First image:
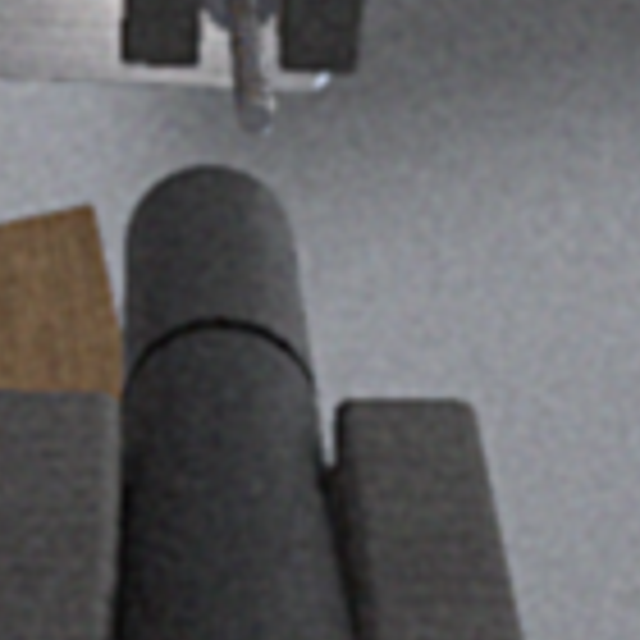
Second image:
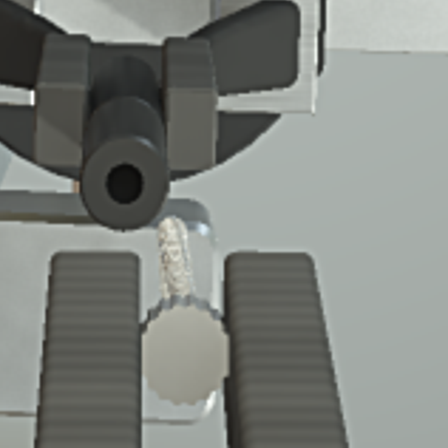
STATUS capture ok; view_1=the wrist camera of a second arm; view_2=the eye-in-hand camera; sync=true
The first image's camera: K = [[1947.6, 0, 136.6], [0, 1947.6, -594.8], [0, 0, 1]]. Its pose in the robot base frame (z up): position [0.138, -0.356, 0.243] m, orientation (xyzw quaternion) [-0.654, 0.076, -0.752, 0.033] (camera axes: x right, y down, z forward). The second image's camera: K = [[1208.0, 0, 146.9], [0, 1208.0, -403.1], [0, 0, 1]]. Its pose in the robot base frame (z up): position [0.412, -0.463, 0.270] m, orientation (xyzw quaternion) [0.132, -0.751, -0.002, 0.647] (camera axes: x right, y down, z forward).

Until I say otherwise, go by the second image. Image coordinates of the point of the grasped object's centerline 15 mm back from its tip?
(177, 292)

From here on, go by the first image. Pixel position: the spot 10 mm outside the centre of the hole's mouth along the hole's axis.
(204, 171)

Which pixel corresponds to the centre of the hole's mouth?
(208, 243)

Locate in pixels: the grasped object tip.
(255, 117)

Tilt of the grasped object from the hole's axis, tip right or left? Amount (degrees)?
0°

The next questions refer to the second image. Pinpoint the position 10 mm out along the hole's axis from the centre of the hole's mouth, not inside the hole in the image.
(124, 211)

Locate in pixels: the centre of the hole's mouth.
(124, 183)

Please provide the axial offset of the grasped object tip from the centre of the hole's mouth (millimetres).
26

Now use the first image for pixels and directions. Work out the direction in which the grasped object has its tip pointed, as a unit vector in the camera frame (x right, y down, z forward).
[0.00, 0.07, -1.00]

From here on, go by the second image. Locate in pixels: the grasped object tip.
(171, 231)

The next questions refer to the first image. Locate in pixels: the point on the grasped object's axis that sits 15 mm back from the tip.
(245, 40)

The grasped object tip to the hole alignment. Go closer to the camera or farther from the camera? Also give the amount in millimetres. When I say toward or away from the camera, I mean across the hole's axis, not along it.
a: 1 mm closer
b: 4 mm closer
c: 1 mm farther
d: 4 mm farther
b

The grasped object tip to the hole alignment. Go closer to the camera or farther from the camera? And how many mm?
4 mm closer

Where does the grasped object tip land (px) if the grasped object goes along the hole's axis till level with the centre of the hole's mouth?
(277, 293)

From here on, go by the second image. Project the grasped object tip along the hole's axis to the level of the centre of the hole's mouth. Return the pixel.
(163, 156)
